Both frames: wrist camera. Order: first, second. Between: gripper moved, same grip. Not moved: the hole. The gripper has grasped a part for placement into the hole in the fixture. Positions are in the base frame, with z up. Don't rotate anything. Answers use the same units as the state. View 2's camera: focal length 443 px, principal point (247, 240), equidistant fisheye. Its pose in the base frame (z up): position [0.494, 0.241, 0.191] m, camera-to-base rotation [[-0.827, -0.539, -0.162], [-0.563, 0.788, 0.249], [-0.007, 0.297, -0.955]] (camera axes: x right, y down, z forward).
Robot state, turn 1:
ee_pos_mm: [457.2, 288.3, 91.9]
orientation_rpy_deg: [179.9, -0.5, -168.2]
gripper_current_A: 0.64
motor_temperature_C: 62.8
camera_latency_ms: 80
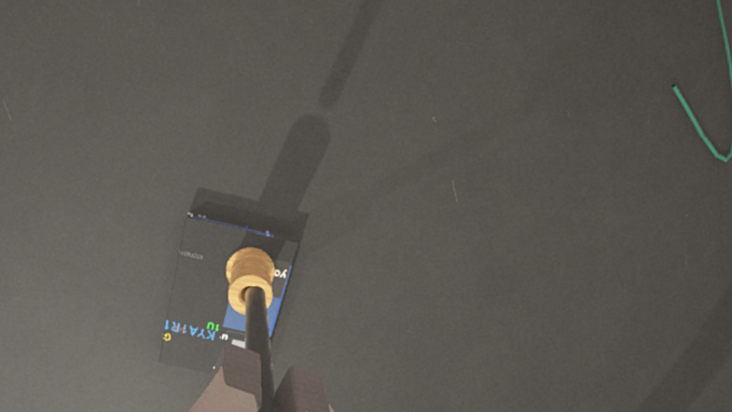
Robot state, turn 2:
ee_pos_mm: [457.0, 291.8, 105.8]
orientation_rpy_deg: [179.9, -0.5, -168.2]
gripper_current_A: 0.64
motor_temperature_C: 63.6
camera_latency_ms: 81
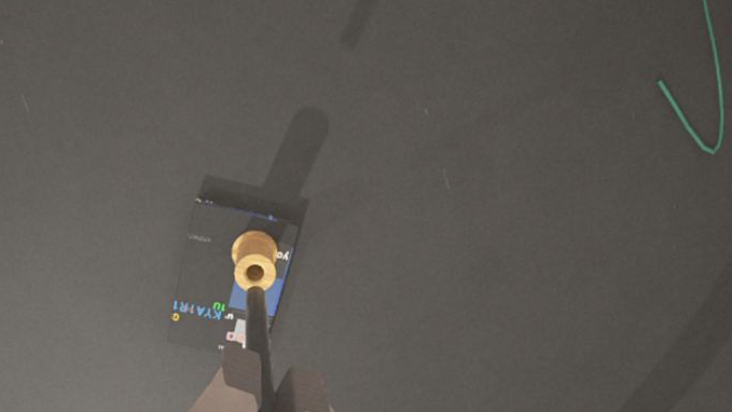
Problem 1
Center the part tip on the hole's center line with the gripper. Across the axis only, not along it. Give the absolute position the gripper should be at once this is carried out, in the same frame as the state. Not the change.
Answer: [456.9, 291.8, 105.8]

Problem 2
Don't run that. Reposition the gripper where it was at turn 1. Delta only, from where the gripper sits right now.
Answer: [0.2, -3.5, -13.9]

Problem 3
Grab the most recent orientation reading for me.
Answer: [179.9, -0.5, -168.2]

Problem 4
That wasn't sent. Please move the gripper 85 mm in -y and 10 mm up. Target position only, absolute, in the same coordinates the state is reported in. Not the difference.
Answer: [457.0, 206.8, 115.8]
